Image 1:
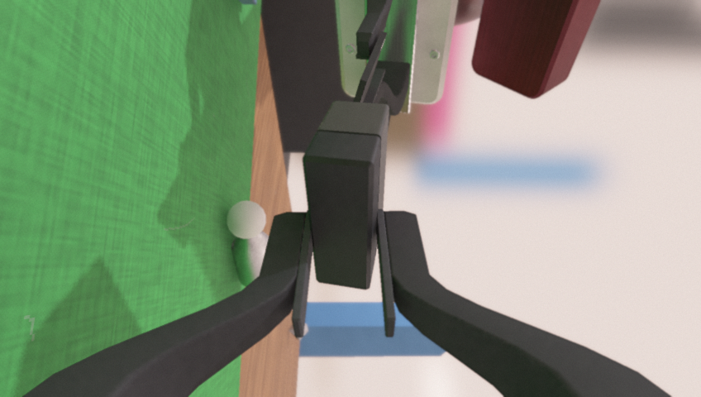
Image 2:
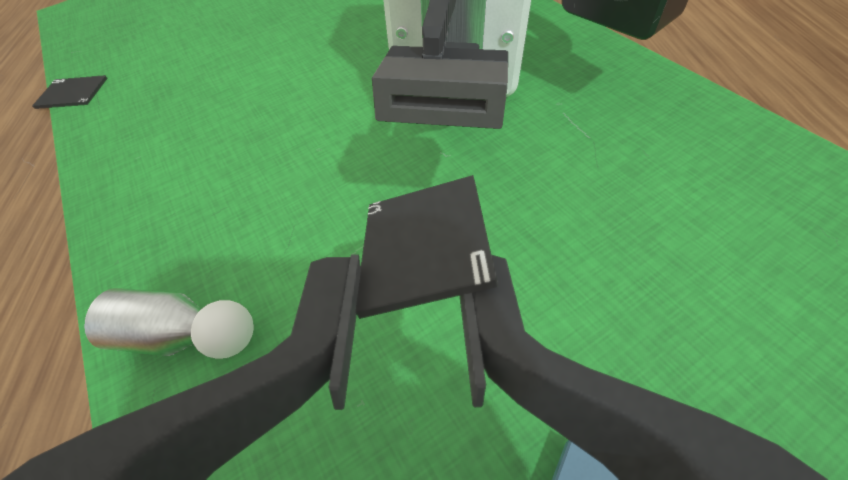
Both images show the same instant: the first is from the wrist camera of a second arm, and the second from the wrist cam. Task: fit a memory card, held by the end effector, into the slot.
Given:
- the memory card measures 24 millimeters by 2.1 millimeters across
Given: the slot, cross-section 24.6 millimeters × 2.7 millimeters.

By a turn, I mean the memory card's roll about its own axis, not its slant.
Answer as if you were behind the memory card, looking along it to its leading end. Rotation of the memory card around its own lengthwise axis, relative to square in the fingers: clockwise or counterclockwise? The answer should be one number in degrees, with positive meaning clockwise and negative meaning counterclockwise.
-17.4
